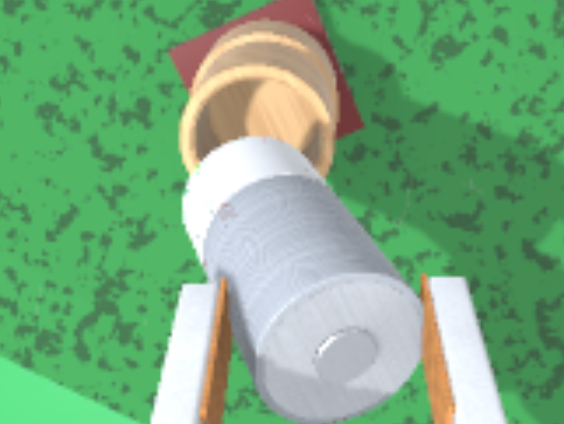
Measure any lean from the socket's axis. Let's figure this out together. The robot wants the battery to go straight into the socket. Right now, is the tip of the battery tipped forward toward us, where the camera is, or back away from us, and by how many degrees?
Forward toward us, 2.1 degrees.
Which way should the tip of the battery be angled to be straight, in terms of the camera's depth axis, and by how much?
Away from the camera, 2.1°
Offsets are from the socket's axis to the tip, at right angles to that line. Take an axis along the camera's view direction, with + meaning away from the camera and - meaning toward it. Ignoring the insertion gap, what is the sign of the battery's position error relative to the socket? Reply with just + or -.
+
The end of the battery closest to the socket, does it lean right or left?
It leans left.
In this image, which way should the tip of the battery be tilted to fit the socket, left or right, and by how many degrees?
Right, 20.3 degrees
